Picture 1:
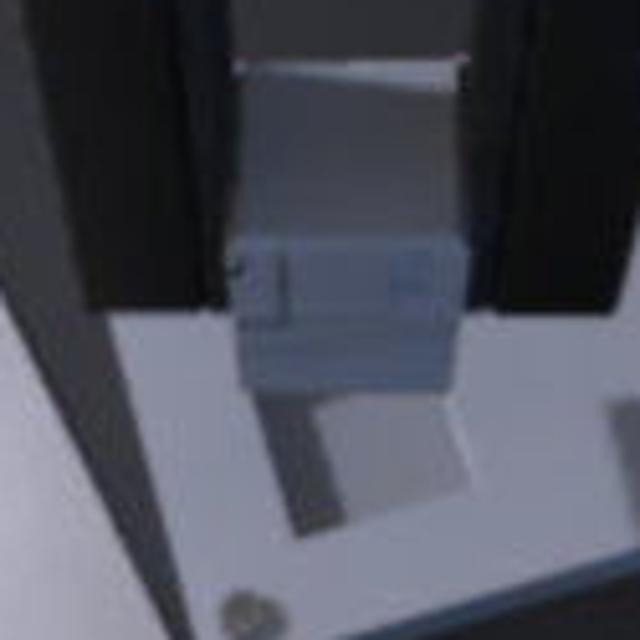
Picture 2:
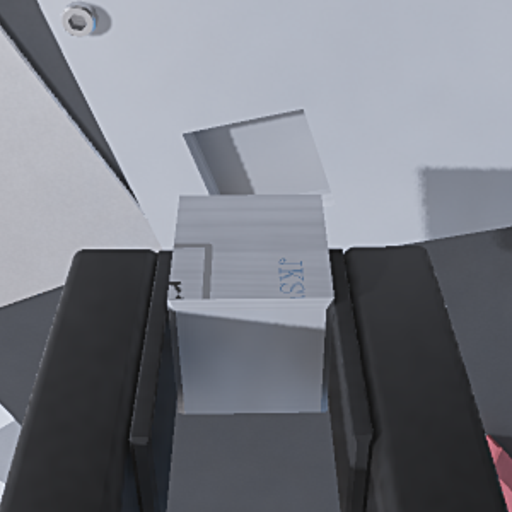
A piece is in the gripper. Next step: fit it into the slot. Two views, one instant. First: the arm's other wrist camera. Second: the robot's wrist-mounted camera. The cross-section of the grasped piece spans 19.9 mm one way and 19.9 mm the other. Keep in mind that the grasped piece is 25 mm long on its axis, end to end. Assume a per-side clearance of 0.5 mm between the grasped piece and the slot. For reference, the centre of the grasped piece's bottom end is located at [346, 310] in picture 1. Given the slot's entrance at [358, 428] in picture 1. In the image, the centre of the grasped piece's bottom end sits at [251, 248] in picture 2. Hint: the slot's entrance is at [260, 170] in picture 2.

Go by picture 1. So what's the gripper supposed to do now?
Tilt the piece's back end 7° to the left and 6° nearer to the camera, pivoting on its leading end. Turn it 17° anticlockwise, as seen from its back end. Shift the piece 1 mm to the left and 3 mm nearer to the camera. Then push it straight in.
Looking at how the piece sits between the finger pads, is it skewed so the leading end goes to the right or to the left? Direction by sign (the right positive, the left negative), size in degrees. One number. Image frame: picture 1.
0
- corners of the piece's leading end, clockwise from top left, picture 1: [257, 234], [437, 234], [439, 390], [250, 389]
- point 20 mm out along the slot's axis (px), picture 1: [341, 354]
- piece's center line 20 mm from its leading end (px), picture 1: [348, 182]
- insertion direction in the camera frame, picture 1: [0.16, 0.30, 0.94]
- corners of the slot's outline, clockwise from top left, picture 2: [182, 133], [303, 108], [335, 205], [222, 224]
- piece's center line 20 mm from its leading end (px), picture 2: [251, 339]
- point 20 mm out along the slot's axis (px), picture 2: [248, 252]
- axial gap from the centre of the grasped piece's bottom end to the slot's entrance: 23 mm
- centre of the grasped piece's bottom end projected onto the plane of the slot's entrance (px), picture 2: [264, 153]
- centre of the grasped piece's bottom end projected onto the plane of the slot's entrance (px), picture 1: [365, 399]
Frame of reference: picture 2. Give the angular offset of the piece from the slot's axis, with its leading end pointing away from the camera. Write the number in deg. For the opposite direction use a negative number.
+8
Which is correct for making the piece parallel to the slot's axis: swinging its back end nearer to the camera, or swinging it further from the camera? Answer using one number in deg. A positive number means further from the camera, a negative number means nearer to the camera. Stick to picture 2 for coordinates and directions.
+8
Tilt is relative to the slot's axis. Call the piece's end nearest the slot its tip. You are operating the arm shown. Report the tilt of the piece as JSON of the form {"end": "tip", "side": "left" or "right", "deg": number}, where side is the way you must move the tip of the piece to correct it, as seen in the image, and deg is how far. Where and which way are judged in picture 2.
{"end": "tip", "side": "right", "deg": 5}
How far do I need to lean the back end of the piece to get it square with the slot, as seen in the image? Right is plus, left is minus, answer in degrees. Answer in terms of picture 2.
-5°
